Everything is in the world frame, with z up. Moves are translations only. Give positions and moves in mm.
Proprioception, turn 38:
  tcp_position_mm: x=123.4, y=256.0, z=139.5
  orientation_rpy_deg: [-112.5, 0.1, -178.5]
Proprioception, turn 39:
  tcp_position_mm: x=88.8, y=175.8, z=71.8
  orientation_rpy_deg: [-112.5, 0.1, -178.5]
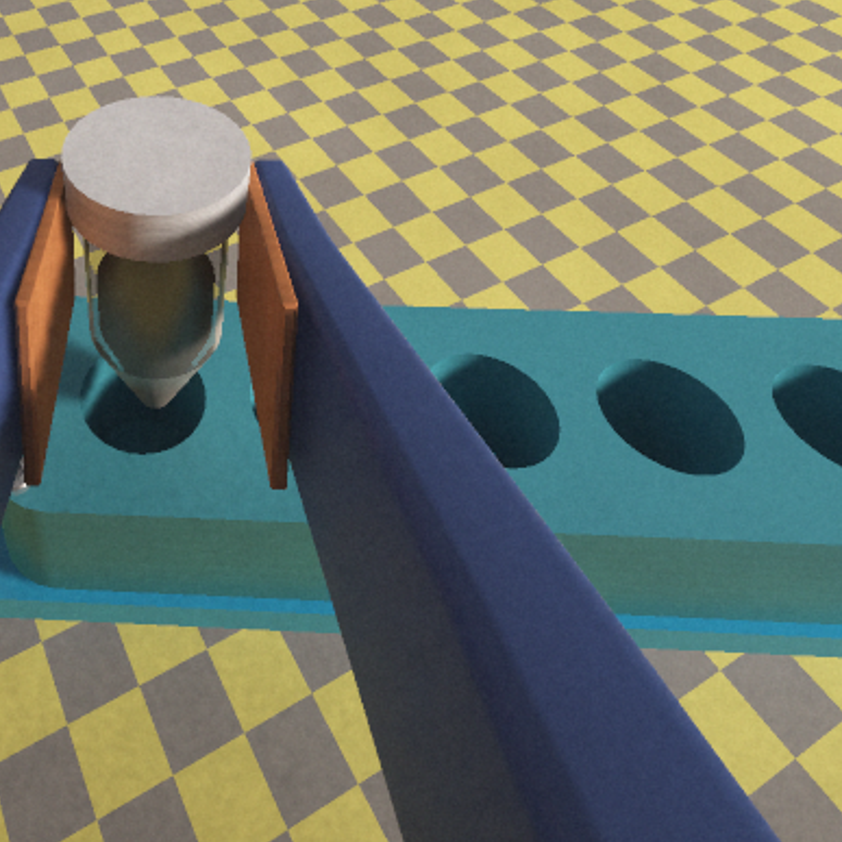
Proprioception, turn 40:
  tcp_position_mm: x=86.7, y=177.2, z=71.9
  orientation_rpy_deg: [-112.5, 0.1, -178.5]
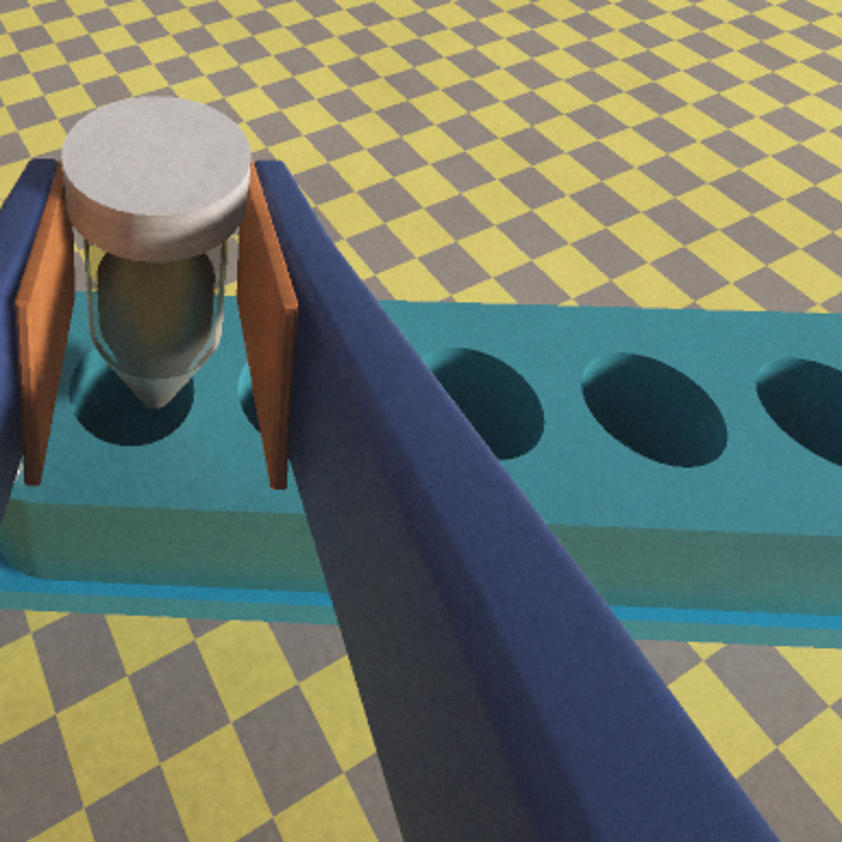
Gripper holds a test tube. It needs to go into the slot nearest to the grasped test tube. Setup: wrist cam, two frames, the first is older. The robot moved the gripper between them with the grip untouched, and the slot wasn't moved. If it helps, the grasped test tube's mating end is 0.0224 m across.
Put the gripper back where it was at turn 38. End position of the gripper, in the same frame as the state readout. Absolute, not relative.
x=123.4, y=256.0, z=139.5

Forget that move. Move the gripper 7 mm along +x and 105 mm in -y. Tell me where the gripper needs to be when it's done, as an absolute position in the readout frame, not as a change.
x=93.7, y=72.2, z=71.9
